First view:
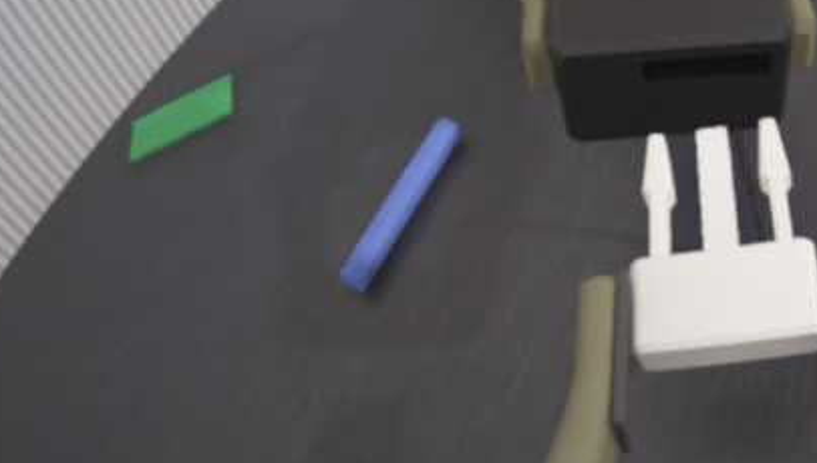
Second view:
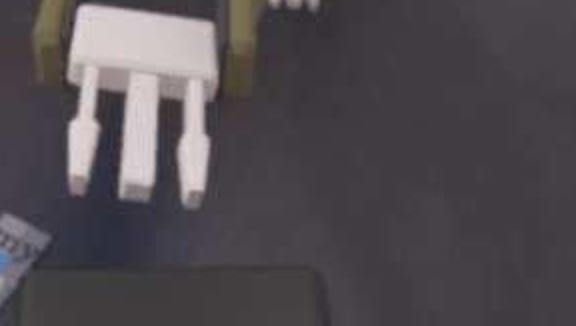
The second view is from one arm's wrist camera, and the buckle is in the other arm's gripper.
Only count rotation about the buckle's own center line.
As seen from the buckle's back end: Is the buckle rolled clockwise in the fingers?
No
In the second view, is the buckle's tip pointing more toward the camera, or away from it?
Toward
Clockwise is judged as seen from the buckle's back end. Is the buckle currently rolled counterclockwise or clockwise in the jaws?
Counterclockwise
